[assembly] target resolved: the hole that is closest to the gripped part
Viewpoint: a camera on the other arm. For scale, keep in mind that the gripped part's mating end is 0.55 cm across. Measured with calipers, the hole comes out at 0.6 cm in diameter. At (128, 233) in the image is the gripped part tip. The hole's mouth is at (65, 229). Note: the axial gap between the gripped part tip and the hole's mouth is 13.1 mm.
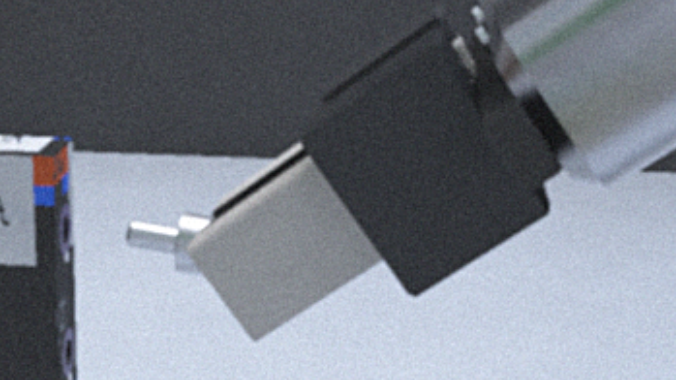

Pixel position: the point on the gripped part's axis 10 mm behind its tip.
(176, 241)
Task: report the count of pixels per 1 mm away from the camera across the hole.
1.1
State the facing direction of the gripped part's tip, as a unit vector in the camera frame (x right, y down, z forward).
[-0.97, -0.18, 0.15]
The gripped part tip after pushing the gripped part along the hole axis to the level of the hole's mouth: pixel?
(65, 230)
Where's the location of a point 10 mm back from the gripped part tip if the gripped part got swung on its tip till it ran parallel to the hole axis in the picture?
(176, 235)
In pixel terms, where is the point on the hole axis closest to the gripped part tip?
(128, 232)
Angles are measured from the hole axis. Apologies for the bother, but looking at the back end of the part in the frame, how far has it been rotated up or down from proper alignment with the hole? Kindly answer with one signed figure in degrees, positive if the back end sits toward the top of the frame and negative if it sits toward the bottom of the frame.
-7.3°
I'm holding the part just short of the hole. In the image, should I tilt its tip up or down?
Down
